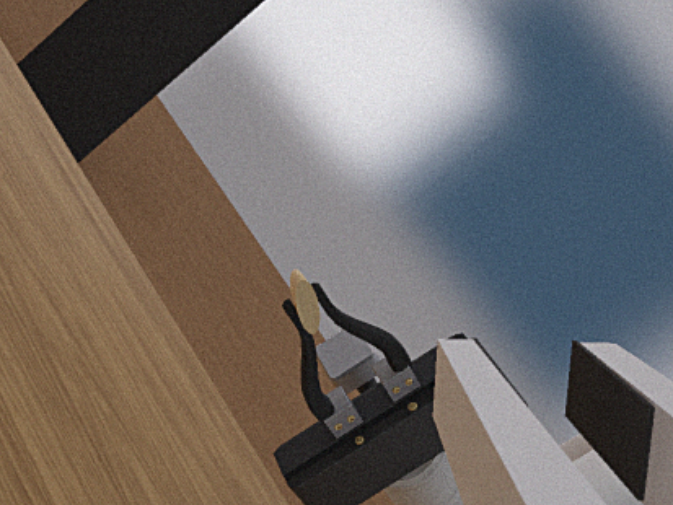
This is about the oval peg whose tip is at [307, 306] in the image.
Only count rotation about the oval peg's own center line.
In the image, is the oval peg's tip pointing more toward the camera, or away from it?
toward
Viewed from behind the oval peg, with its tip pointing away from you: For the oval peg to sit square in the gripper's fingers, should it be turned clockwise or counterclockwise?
clockwise
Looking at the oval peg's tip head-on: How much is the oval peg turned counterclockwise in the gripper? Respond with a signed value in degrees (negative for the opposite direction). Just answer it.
-21
